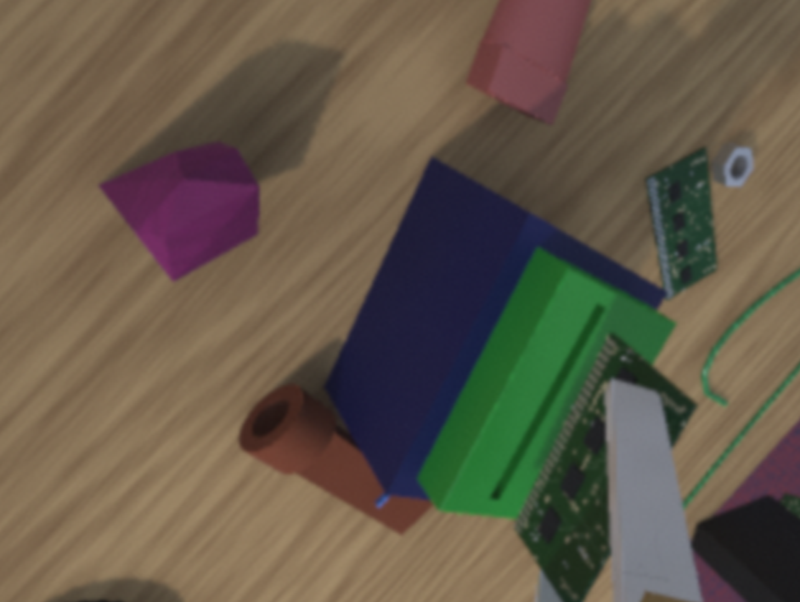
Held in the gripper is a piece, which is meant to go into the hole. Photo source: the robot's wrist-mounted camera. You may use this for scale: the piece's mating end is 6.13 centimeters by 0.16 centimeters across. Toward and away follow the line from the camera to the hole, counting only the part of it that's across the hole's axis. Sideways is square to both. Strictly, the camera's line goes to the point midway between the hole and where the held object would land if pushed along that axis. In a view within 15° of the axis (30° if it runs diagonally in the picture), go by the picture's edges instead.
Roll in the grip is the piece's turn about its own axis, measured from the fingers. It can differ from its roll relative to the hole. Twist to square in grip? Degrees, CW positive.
-9°
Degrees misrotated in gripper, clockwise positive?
+9°
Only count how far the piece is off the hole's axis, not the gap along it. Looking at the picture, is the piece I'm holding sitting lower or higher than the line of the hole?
lower
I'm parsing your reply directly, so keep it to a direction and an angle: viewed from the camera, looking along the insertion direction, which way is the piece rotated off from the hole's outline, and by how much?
counterclockwise 7°
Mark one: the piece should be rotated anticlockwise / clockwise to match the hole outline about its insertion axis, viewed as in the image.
clockwise
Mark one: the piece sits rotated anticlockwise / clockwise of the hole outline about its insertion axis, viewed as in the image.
anticlockwise
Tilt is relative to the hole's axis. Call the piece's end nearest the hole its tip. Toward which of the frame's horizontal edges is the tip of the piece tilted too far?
Toward the top edge
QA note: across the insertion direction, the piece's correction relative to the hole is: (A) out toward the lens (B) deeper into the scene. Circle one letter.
B
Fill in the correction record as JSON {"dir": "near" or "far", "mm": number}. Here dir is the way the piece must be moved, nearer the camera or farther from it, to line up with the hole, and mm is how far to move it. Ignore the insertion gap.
{"dir": "far", "mm": 2}
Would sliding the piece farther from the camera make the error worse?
No
